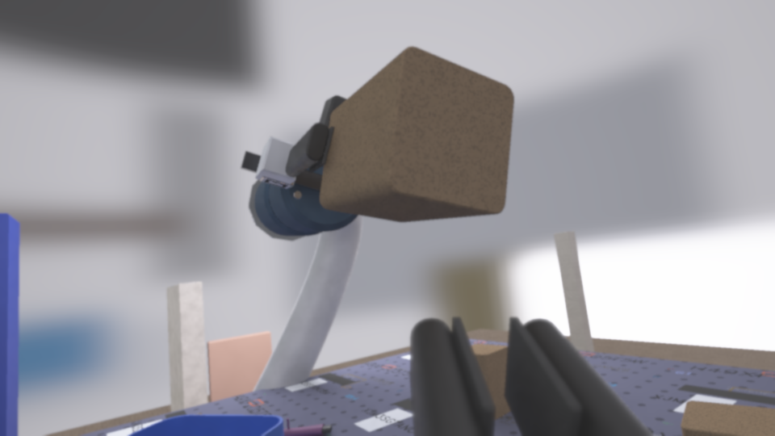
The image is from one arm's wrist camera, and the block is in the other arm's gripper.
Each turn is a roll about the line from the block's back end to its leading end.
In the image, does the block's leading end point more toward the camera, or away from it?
toward
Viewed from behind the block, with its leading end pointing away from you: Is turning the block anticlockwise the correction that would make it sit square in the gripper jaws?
yes
